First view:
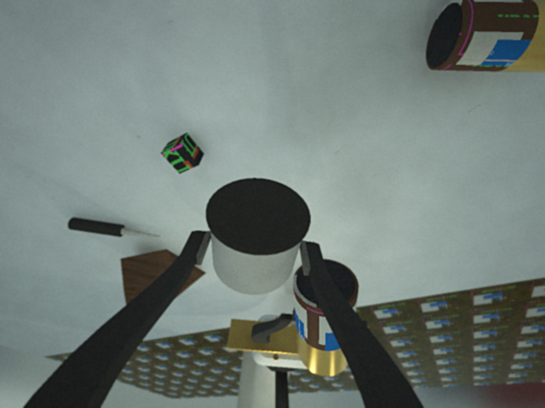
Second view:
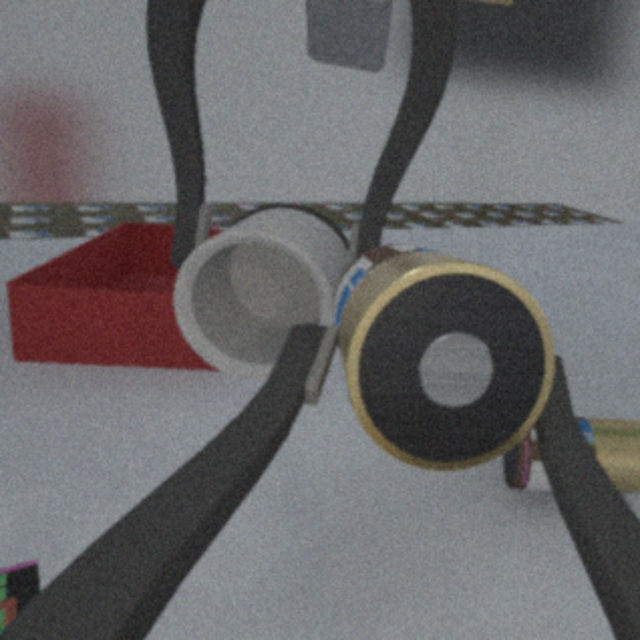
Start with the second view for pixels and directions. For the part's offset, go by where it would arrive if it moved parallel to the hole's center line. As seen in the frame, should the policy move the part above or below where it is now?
Below
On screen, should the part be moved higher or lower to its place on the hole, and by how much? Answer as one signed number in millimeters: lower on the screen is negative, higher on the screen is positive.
-1.7 mm
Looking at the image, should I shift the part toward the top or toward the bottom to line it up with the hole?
Shift it toward the bottom of the image.
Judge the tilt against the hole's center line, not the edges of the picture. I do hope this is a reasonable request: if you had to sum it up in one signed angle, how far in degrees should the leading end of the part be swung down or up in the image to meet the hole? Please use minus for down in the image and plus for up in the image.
+10°
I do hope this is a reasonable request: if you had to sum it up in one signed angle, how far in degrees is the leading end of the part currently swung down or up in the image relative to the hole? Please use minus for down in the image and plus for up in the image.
-10°
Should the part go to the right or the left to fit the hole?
It should go to the left.
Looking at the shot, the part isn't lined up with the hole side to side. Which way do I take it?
Left
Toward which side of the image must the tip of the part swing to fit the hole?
Right
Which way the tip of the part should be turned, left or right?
It should be turned to the right.
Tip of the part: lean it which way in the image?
Right
